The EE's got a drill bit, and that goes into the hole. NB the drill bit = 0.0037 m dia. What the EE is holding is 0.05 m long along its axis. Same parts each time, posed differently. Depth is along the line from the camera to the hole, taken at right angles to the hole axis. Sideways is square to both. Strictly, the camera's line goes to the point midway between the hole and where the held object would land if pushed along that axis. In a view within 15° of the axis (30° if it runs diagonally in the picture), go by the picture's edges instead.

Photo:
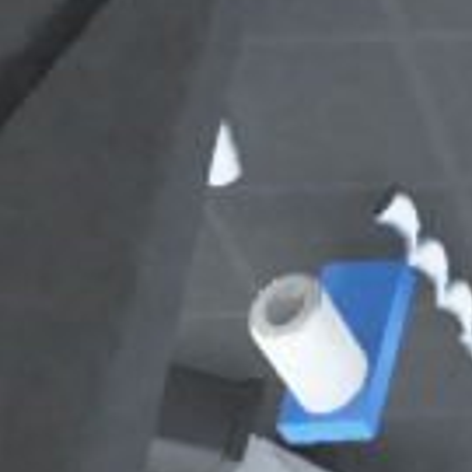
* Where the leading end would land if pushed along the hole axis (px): x=295, y=277

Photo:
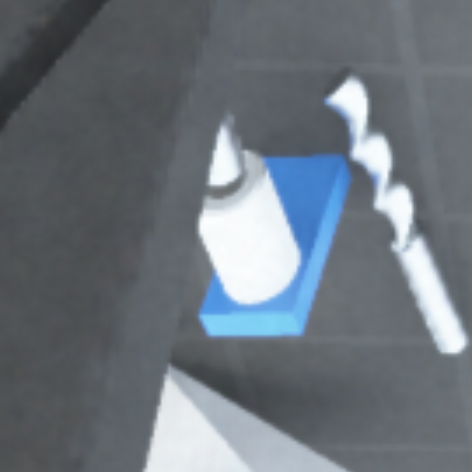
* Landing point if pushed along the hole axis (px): x=232, y=186

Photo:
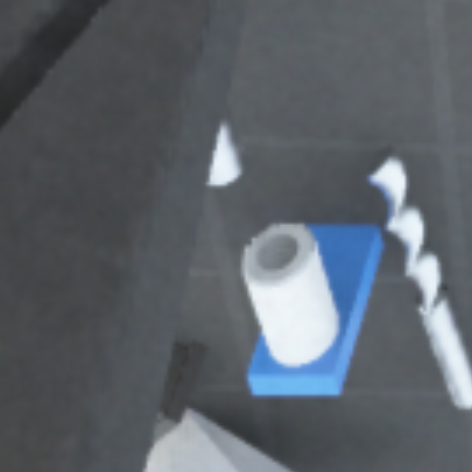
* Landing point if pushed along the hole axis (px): x=268, y=295

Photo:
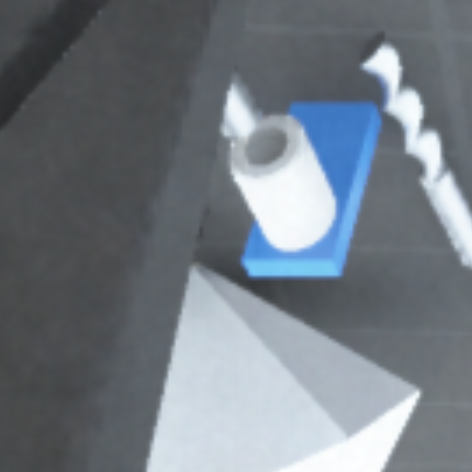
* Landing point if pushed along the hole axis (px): x=253, y=143

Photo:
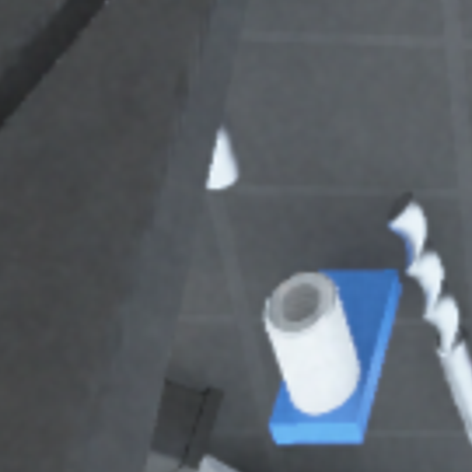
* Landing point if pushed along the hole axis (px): x=273, y=322

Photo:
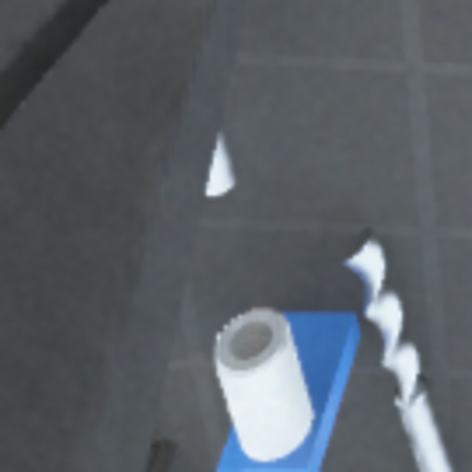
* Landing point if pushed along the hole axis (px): x=262, y=332

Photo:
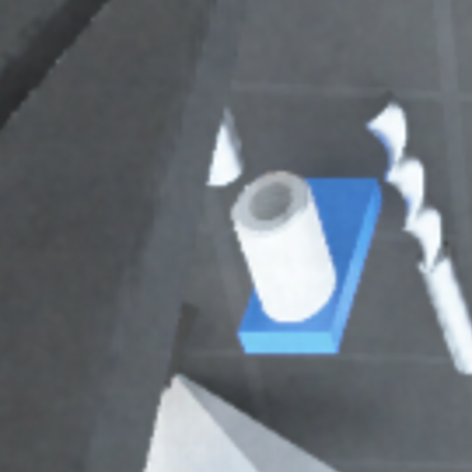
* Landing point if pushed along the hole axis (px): x=243, y=222
